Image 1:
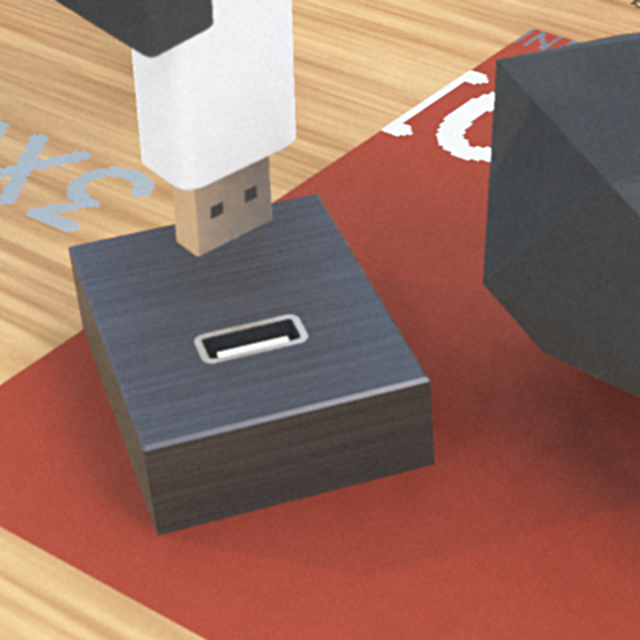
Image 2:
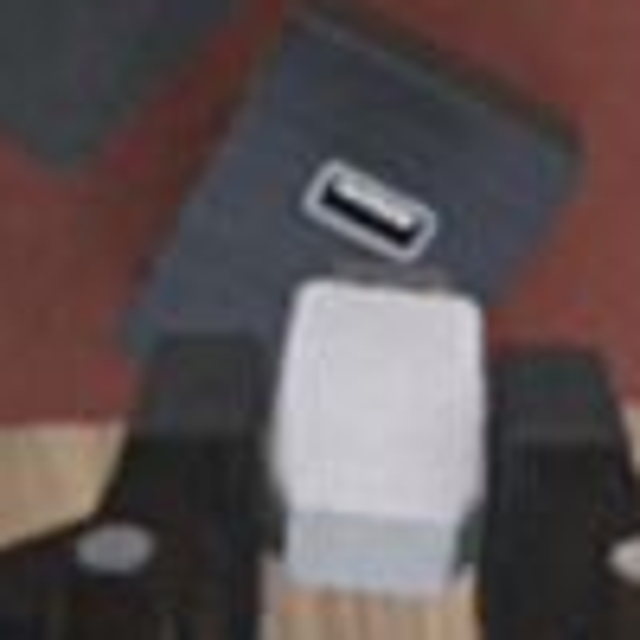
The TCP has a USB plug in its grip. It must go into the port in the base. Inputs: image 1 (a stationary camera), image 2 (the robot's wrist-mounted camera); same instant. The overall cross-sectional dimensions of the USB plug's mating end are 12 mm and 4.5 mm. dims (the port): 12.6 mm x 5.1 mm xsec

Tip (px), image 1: (224, 231)
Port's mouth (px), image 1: (251, 338)
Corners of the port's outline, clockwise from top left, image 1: (200, 339), (291, 318), (302, 338), (209, 360)
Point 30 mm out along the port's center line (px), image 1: (227, 141)
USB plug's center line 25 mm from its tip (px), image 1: (214, 59)
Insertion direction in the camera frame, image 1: [0.03, 0.81, 0.59]
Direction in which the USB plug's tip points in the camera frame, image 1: [-0.03, 0.77, 0.64]
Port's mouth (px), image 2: (371, 212)
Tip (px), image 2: (387, 284)
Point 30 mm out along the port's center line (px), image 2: (357, 343)
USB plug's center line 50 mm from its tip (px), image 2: (370, 532)
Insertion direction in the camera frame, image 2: [0.04, -0.59, 0.81]
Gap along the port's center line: 18 mm
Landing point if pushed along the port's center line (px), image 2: (393, 208)
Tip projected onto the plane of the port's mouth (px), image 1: (239, 349)
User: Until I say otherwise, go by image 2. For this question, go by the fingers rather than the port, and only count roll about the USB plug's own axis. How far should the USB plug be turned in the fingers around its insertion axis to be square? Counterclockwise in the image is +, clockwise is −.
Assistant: 4.5°
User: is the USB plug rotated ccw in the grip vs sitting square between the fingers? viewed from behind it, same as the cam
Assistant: no
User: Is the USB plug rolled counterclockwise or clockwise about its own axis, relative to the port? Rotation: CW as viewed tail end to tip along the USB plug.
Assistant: Counterclockwise
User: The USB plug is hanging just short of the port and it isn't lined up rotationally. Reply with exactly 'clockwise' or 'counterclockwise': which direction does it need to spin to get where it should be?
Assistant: clockwise
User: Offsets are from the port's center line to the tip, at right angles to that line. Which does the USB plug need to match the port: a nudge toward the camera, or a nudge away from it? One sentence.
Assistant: It needs a nudge away from the camera.
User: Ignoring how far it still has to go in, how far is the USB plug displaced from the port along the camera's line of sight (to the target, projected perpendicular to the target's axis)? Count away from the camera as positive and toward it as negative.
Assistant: -1 mm
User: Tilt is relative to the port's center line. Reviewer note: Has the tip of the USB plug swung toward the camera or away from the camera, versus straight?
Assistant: The tip has swung 5.1° away from the camera.
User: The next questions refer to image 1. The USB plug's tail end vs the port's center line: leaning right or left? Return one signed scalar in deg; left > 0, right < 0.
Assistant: -2.8
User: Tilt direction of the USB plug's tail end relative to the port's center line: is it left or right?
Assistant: Right
